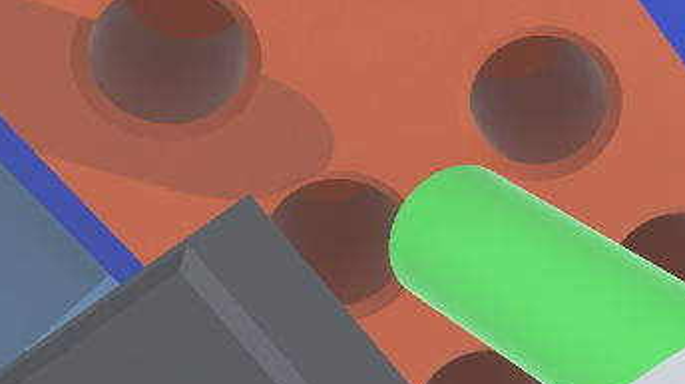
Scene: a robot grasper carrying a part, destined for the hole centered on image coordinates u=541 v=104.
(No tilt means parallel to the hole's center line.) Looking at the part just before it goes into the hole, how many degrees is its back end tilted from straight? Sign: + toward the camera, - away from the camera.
-11°
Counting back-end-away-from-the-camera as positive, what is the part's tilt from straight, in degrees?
11 degrees
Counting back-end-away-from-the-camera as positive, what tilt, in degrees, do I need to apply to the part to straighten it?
-11 degrees
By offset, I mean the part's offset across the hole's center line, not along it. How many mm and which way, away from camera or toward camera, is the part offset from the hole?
4.9 mm away from the camera.
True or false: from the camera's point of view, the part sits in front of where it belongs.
False
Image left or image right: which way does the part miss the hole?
Image left
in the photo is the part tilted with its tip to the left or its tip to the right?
left
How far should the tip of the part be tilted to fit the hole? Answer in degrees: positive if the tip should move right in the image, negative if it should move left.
+25°
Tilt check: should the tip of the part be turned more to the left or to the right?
right
